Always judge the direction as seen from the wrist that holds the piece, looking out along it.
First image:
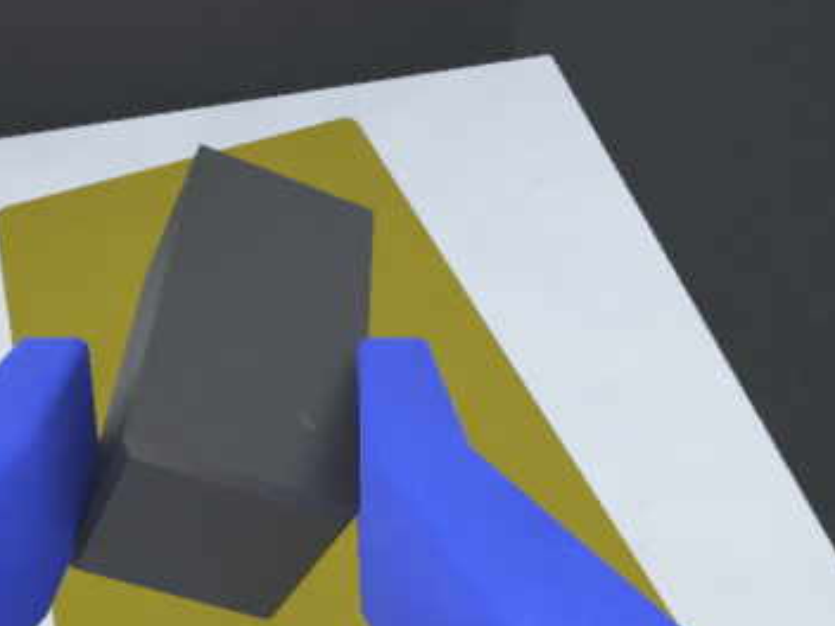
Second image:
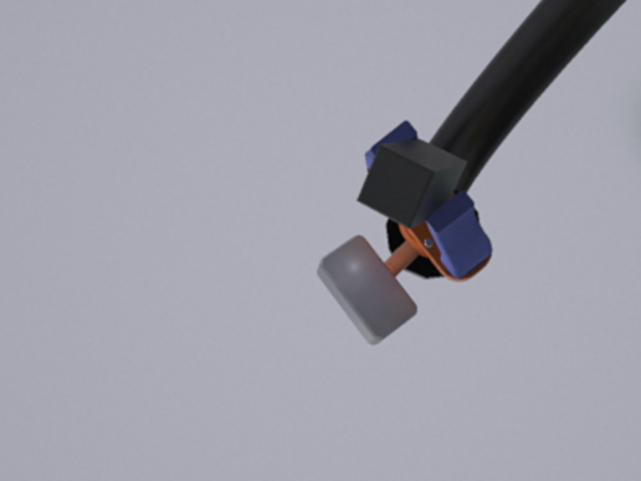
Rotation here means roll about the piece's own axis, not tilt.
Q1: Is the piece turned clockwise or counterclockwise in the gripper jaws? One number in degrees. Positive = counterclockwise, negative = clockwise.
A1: -24
